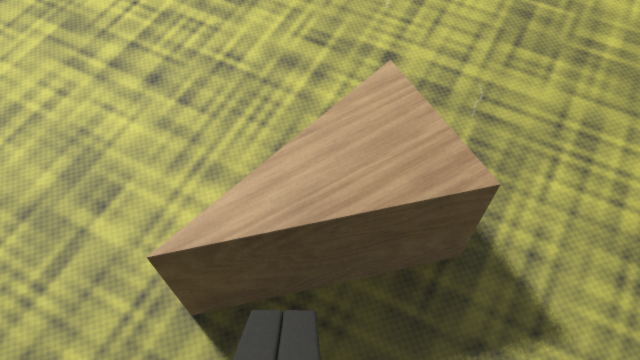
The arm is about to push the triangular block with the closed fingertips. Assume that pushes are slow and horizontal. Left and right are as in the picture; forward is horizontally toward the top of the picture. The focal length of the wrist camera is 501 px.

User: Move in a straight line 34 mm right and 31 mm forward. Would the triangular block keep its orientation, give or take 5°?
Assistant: No.

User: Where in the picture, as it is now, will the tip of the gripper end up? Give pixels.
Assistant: [416, 218]

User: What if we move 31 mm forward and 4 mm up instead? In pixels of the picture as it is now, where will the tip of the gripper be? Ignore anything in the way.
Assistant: [287, 211]
